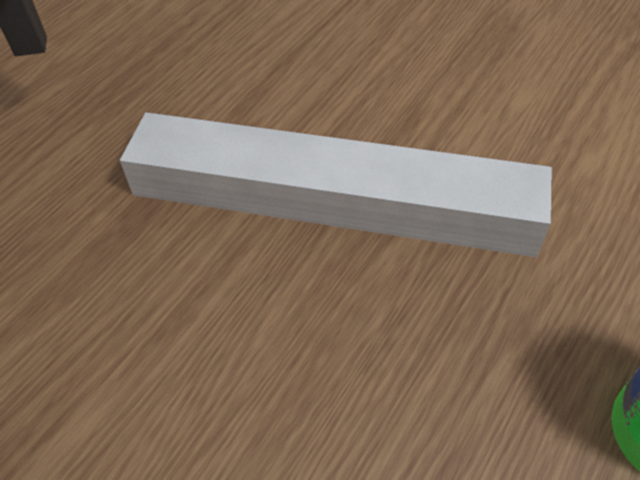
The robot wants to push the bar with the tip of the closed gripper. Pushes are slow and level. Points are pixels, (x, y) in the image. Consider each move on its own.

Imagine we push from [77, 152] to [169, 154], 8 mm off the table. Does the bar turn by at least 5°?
No.

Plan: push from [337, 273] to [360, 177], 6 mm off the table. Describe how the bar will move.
It slides, and turns counterclockwise by about 20° (seen from above).

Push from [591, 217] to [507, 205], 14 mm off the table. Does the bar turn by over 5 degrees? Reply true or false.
false

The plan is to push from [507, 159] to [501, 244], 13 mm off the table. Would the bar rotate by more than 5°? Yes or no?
Yes

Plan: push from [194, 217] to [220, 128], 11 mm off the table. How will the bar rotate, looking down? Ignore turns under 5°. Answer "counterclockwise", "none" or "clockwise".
clockwise

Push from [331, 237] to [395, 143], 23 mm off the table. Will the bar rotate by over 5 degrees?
Yes
